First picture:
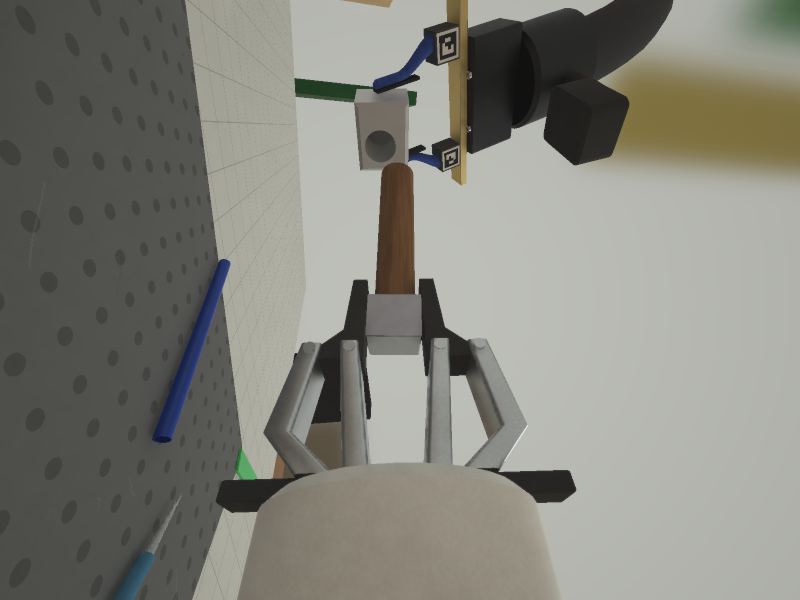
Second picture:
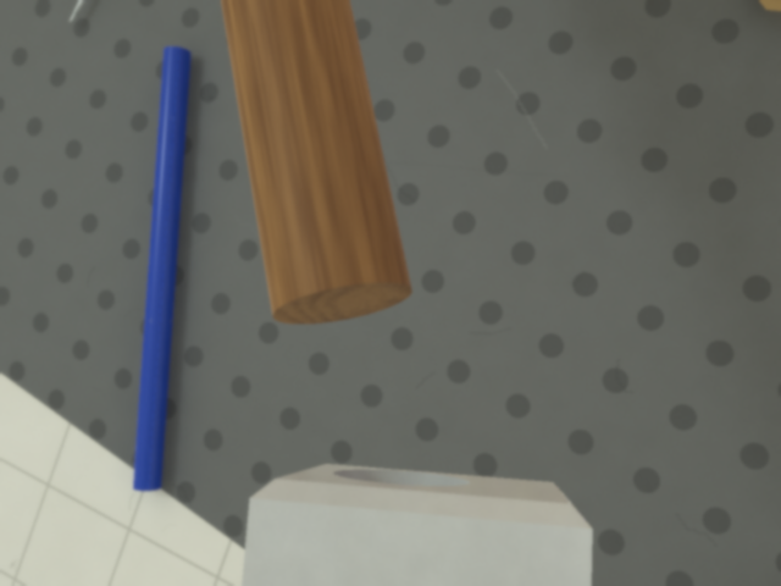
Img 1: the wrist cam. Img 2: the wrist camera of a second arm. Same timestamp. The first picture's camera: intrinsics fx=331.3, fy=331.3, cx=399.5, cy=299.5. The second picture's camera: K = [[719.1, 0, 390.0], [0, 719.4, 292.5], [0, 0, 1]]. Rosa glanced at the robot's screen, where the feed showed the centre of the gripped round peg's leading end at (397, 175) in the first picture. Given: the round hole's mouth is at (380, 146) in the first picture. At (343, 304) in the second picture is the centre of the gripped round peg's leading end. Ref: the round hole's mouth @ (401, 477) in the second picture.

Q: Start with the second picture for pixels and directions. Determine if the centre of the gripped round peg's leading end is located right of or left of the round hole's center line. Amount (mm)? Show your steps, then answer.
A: Leading end at (343, 304), round hole at (401, 477)
Gap along the axis ≈ 23.2 mm
Pushed straight in, it lands at (329, 478)
Its miss has a component of 70.9 px left
Scale that way ≈ 7.27 px/mm
Offset = 70.9 / 7.27 = 9.8 mm
Final answer: 9.8 mm left
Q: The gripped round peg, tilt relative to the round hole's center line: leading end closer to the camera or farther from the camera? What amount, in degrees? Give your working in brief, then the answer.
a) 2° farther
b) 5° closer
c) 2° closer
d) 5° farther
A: If it were straight, the gripped round peg would be seen about 98° from end-on
It's seen about 103° from end-on
Its back end leans 103 - 98 = 5° farther from the camera, so its leading end points closer to the camera
Final answer: b
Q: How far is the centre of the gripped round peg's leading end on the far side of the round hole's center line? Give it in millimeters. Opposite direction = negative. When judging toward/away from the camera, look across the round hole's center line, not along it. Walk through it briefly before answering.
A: The second picture: leading end at (343, 304), round hole at (401, 477)
The first picture: leading end at (397, 175), round hole at (380, 146)
Let g be the gap along the axis, d the offset away from the second picture's camera, and s the offset to the right in the second picture
s ≈ -9.8 mm
In the second picture it looks 22.2 mm out along the axis: 1.0 g + 0.09 d = 22.2
In the first picture it looks 10.4 mm across the axis (right is positive): -0.97 d - 0.22 s = 10.4
Solving: g = 23.0 mm, d = -8.5 mm
Final answer: -8.5
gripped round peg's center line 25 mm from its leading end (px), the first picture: (396, 206)
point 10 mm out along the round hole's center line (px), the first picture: (380, 153)
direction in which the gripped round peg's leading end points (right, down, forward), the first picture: [0.01, -0.88, 0.48]
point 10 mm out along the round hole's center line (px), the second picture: (405, 406)
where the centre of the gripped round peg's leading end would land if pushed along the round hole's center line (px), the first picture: (396, 159)
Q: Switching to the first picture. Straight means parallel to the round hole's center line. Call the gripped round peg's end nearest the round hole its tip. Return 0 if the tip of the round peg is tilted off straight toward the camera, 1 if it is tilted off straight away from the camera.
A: 0
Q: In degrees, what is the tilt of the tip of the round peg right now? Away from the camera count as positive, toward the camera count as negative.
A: -16°
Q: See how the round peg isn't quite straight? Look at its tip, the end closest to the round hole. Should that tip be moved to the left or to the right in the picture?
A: Left
